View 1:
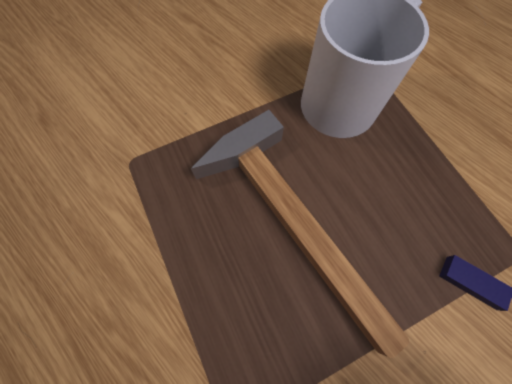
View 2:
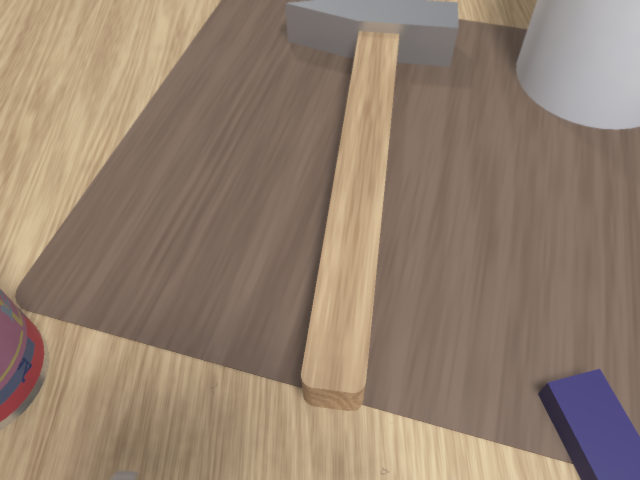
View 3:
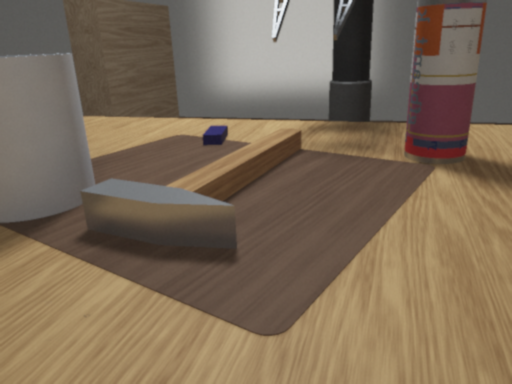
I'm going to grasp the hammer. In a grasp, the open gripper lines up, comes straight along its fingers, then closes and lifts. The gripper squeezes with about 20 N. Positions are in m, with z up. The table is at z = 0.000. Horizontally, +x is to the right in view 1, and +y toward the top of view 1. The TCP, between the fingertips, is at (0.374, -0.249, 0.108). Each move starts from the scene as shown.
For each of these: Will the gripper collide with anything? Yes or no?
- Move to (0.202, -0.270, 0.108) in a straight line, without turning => Yes
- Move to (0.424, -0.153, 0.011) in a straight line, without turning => No
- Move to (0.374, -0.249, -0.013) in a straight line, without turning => Yes
